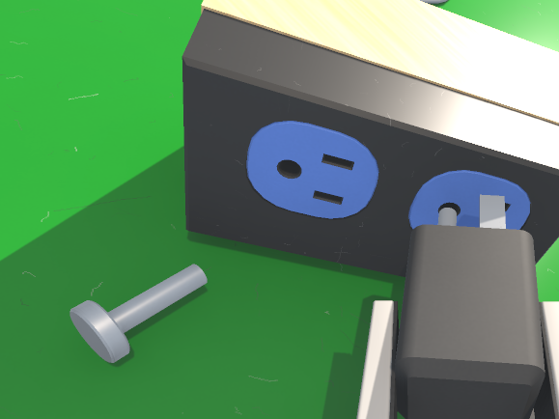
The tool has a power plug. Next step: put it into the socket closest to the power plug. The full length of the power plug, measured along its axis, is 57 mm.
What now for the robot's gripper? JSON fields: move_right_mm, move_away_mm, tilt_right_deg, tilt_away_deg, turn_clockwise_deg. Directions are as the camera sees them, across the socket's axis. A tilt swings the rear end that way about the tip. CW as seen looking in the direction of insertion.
{"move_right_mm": -0.2, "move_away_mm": 3.9, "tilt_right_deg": 3, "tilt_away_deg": 5, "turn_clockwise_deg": 19}
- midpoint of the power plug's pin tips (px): (469, 214)
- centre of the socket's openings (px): (469, 215)
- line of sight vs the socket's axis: 46 degrees
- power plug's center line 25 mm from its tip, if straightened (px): (475, 290)
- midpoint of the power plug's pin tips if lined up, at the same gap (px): (469, 224)
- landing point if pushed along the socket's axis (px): (469, 205)
